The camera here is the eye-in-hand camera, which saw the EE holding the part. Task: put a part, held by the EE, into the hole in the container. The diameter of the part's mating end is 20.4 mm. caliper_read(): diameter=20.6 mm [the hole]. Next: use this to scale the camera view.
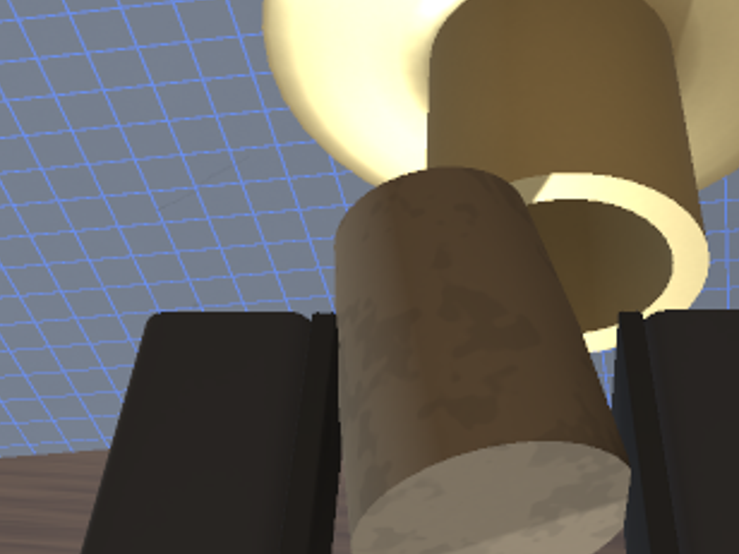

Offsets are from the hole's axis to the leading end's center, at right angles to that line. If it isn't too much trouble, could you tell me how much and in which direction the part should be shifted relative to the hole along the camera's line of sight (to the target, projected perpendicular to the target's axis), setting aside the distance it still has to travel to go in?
10 mm away from the camera
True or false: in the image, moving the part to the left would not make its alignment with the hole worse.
False
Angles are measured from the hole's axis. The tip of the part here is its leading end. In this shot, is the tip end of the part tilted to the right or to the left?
It's tilted to the left.
